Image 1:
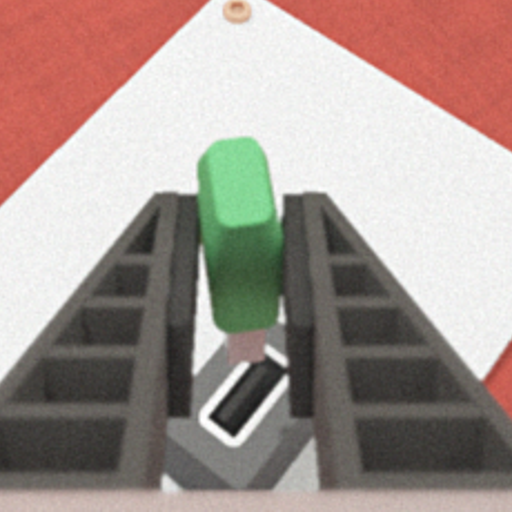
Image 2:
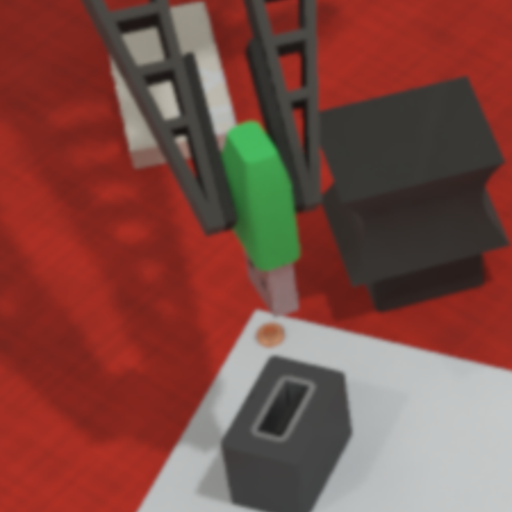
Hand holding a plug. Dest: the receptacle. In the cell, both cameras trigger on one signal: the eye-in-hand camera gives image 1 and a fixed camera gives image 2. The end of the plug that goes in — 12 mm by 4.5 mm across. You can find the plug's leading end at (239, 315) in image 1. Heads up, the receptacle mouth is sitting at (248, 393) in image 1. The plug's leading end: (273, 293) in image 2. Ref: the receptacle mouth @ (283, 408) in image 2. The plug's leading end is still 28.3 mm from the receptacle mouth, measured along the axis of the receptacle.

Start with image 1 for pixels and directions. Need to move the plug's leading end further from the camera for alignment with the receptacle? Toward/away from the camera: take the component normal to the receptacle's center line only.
Yes

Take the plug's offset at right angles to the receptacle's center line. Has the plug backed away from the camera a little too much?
No

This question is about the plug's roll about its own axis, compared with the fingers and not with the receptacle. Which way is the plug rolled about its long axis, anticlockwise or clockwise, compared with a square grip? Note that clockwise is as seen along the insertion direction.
Anticlockwise
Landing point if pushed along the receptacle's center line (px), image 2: (289, 398)
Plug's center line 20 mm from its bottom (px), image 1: (239, 244)

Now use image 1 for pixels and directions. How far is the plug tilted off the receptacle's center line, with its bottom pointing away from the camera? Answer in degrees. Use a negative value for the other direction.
3

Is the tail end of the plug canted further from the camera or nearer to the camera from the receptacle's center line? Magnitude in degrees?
3° nearer
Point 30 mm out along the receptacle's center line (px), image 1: (252, 294)
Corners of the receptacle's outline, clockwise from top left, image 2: (284, 379), (310, 386), (282, 437), (255, 431)
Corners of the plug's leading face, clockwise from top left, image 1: (214, 271), (250, 266), (265, 360), (228, 366)
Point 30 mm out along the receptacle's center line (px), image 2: (266, 297)
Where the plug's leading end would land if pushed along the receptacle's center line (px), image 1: (236, 407)

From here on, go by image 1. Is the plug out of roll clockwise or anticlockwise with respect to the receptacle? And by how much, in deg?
47° anticlockwise
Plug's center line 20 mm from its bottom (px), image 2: (261, 208)

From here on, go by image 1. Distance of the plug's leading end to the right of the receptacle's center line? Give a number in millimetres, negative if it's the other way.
-1.5

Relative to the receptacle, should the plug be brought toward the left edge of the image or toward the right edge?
It should be brought toward the right edge.
